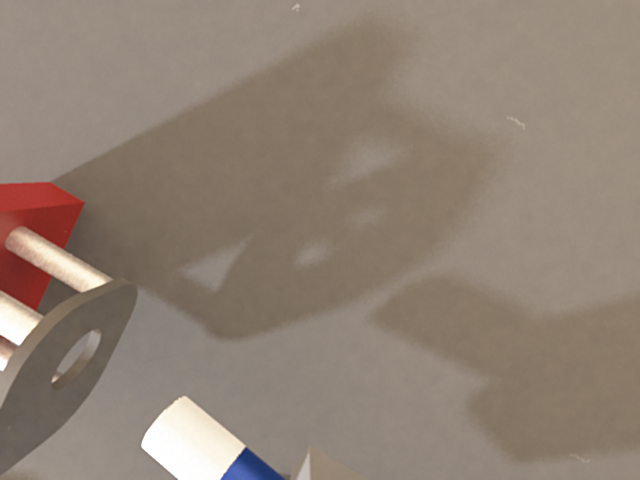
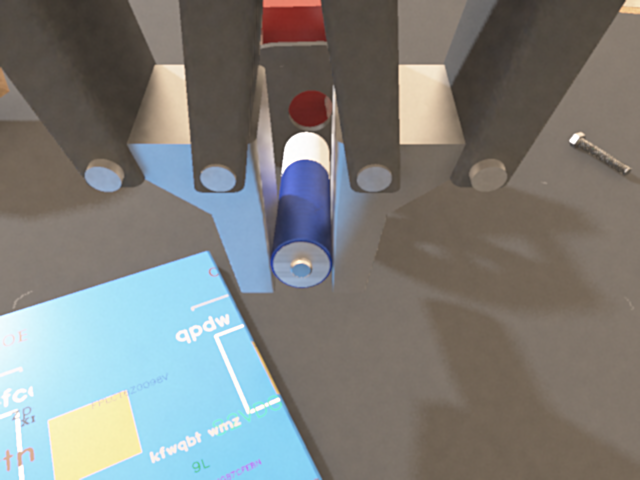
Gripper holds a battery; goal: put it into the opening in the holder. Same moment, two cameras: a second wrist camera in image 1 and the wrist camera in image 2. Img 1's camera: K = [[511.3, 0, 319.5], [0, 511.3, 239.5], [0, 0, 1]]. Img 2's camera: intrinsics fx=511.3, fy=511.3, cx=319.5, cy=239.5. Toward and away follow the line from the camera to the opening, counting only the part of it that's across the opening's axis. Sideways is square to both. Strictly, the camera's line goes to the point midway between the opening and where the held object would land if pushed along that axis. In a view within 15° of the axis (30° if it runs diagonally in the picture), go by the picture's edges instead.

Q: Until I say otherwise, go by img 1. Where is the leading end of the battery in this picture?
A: (163, 420)
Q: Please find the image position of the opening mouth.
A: (77, 359)
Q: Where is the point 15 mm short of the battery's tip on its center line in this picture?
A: (230, 476)
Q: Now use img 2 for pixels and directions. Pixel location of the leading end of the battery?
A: (306, 152)
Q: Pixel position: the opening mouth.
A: (310, 111)
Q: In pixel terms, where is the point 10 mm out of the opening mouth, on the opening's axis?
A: (313, 131)
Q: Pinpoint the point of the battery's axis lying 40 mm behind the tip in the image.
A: (302, 251)
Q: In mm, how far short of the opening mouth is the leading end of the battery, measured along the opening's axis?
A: 18.0 mm
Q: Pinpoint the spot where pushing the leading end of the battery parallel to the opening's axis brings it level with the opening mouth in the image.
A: (302, 115)
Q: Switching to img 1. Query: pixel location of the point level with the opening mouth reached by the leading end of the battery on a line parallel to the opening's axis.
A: (76, 367)
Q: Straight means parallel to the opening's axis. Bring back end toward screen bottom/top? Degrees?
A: Toward screen top, 8°
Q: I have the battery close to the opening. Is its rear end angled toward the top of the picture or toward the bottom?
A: Bottom
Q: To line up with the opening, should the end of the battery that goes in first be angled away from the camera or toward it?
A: toward
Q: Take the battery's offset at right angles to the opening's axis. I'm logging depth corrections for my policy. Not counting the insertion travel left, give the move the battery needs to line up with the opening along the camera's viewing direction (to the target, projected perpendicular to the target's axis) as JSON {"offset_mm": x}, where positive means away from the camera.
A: {"offset_mm": -2.1}
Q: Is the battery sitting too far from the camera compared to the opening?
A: Yes
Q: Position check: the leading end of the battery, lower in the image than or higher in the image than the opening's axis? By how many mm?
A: Lower, 1.2 mm
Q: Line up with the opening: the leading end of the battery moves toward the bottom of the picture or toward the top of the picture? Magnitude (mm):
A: Up, 1.2 mm
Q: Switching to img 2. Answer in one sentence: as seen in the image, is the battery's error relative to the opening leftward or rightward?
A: Its error is leftward.
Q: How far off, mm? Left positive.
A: 2.3 mm
